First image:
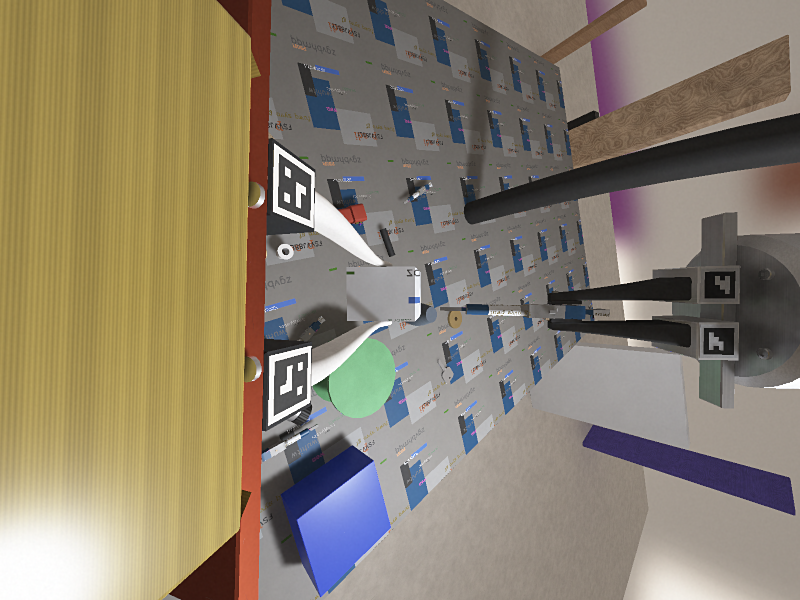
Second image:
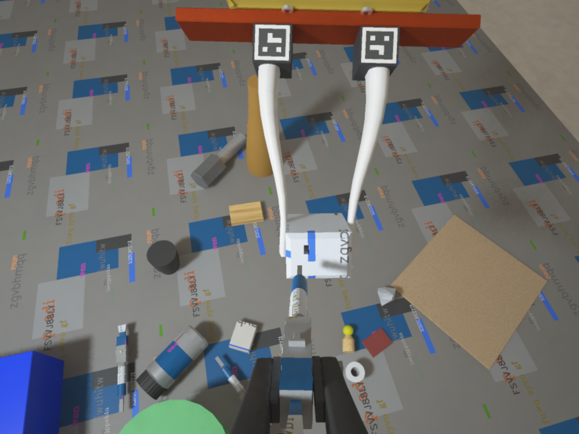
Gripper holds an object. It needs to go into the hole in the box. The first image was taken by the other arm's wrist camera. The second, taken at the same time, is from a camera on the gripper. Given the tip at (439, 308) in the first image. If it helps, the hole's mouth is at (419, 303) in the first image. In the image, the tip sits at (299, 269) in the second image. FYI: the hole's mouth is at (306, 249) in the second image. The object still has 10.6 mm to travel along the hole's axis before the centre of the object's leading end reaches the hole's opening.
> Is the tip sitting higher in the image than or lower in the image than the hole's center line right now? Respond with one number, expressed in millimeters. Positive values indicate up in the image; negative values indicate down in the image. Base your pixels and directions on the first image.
-2.6

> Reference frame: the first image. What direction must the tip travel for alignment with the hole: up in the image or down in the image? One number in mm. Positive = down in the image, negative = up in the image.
-2.6

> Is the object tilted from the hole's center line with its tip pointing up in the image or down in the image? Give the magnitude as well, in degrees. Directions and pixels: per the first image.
up, 1°

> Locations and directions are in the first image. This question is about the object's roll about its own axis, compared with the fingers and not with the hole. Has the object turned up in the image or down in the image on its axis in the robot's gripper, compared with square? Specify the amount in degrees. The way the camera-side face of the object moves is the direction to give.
Can't tell exactly from this view: somewhere between 22° up and 8° down. A closer look or another angle would help.

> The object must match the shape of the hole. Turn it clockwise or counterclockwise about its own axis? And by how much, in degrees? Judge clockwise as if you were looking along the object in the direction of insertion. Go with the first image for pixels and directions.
Unclear from this view: somewhere between 8° clockwise and 21° counterclockwise. A closer look or another angle would help.

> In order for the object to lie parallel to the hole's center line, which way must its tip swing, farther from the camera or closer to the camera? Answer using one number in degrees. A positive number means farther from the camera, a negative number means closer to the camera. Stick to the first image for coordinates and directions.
1

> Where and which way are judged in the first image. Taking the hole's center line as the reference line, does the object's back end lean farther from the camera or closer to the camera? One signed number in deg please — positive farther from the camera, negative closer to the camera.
1

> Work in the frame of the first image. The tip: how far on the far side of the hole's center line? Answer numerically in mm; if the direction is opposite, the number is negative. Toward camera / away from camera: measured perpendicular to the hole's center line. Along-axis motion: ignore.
4.5

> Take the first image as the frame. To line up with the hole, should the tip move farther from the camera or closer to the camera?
closer
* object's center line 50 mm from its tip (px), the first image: (536, 310)
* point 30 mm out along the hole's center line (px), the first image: (477, 303)
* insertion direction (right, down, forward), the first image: [-0.99, 0.00, 0.11]
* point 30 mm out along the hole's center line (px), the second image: (308, 278)
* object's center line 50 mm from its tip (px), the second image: (297, 344)
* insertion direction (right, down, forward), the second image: [0.02, -0.24, 0.97]
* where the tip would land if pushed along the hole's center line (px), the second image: (299, 259)
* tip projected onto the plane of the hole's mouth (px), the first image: (419, 308)
